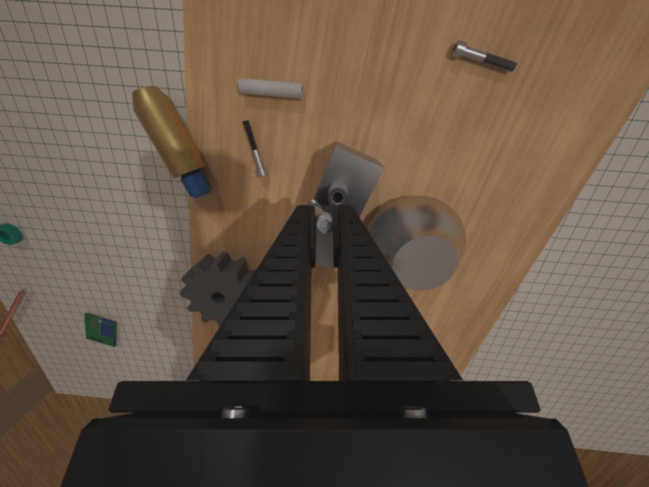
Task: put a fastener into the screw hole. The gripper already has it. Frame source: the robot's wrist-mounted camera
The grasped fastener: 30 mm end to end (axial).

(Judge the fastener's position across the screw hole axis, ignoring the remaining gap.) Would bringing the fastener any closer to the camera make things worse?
No
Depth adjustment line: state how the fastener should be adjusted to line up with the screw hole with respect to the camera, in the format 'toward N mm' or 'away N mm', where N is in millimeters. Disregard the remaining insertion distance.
toward 4 mm
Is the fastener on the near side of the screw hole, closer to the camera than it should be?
No
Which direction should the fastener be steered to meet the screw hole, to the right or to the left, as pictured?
It should be steered to the right.
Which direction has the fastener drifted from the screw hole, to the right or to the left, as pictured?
It has drifted to the left.
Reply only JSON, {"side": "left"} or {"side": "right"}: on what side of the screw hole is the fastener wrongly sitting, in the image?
{"side": "left"}
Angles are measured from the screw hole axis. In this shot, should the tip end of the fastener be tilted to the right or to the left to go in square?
It should be tilted to the right.
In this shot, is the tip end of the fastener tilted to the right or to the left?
It's tilted to the left.
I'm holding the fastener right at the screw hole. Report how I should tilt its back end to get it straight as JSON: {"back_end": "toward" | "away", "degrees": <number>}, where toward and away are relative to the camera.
{"back_end": "away", "degrees": 7}
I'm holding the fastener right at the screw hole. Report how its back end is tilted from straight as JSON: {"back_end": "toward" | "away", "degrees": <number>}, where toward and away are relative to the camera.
{"back_end": "toward", "degrees": 7}
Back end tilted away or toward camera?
toward
